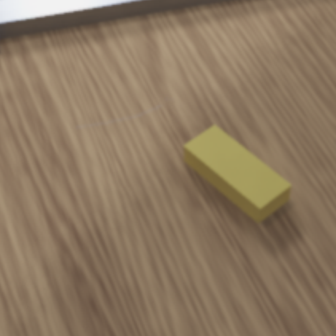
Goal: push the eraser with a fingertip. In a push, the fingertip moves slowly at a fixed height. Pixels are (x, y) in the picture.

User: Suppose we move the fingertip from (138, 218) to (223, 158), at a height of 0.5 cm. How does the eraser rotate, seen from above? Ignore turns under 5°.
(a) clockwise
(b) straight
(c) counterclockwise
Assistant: a

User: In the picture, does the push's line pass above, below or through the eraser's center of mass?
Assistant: Above it

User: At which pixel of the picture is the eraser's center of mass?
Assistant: (235, 172)
